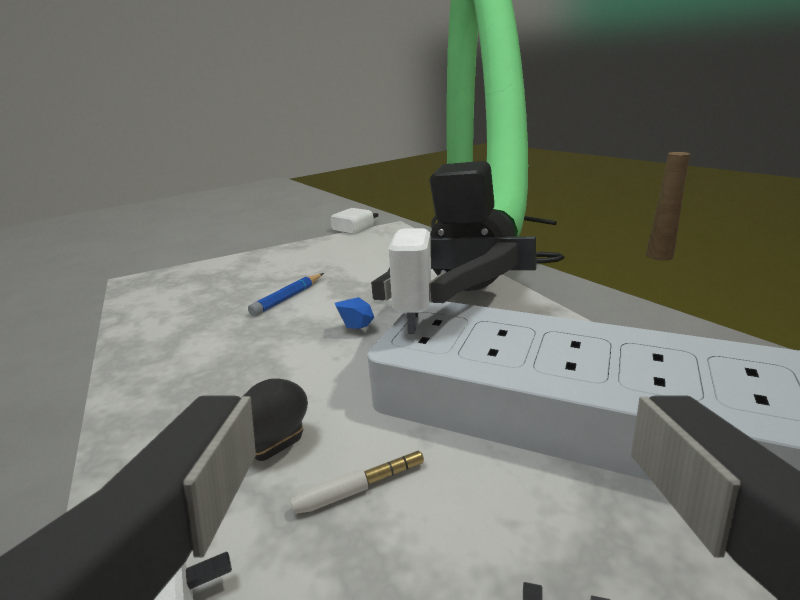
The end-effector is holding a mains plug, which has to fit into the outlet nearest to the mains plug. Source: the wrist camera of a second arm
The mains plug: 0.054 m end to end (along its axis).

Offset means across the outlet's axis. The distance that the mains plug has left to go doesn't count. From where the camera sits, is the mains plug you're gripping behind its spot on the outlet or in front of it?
Behind
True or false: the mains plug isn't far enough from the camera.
False
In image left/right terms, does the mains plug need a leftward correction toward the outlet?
No
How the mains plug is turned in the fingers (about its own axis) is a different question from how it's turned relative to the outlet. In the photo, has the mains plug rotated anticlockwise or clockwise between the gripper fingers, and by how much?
It has rotated 18° anticlockwise between the fingers.
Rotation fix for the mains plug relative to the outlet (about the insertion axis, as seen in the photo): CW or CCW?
CW
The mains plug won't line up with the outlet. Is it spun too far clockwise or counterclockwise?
It's spun 18° too far counterclockwise.
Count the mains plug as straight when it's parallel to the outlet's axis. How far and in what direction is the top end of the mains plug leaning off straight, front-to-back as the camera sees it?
3° away from the camera
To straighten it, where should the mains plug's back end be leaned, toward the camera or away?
It should be leaned toward the camera.
